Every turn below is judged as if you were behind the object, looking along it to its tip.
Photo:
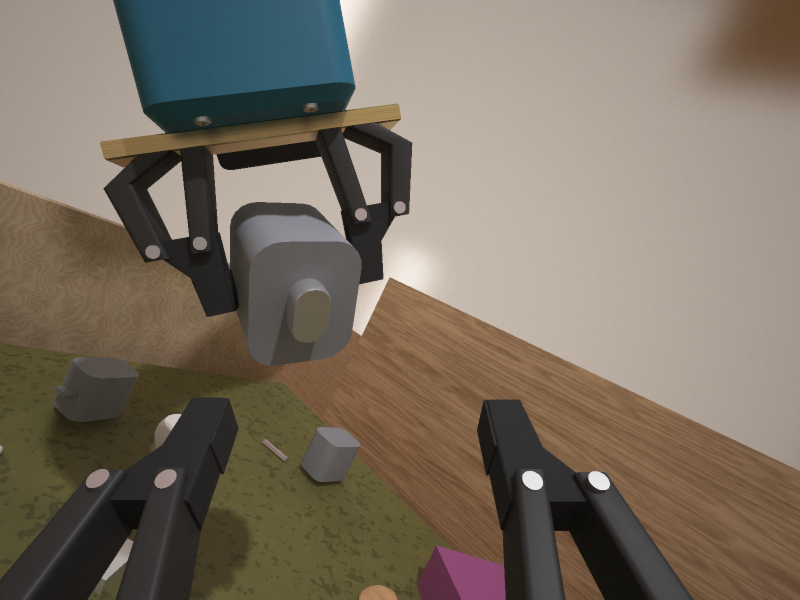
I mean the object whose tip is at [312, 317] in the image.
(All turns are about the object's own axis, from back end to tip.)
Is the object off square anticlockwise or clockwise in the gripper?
anticlockwise
